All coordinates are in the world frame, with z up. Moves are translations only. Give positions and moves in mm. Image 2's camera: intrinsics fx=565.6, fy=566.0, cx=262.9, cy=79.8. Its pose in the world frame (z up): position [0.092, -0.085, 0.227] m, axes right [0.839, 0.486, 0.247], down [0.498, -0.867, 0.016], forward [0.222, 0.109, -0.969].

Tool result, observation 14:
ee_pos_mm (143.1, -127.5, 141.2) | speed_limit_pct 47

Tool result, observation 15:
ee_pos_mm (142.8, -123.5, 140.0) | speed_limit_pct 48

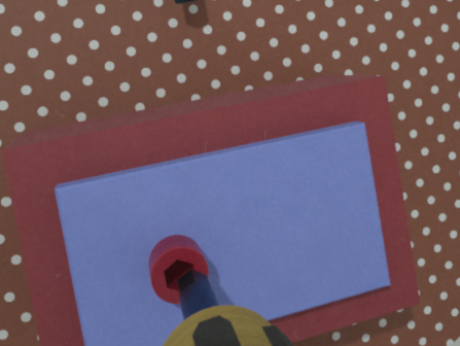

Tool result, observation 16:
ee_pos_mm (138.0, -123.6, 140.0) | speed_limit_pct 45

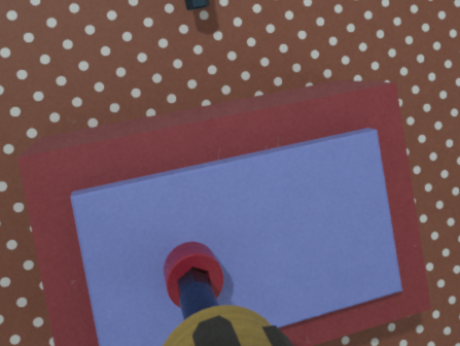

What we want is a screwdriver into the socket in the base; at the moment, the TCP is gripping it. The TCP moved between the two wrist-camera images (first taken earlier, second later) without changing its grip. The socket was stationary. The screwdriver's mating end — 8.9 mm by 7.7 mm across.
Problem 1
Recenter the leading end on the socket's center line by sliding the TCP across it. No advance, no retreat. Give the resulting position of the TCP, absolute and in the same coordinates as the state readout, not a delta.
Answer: (139.0, -123.2, 140.0)

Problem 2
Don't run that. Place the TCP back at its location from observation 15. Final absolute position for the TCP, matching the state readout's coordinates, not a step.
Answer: (142.8, -123.5, 140.0)

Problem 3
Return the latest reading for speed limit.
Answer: 45%
